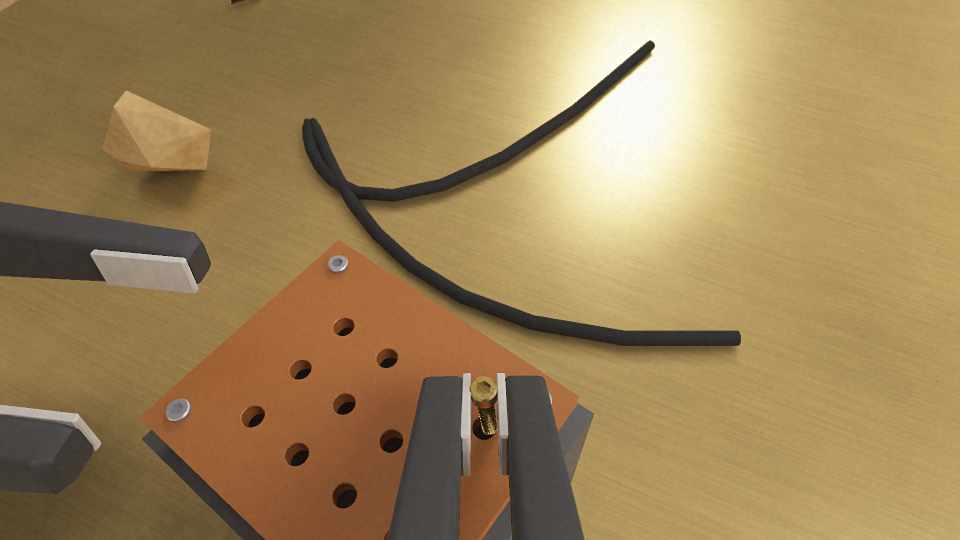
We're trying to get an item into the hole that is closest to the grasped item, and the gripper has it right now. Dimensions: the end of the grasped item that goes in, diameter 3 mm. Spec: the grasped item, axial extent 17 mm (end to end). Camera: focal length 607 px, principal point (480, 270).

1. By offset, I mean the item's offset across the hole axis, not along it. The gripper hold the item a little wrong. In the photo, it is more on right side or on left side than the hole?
Right side
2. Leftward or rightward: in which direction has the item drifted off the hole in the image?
Rightward
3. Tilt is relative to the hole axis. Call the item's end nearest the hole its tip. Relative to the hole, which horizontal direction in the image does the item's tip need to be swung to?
Left
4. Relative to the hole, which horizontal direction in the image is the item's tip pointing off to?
Right
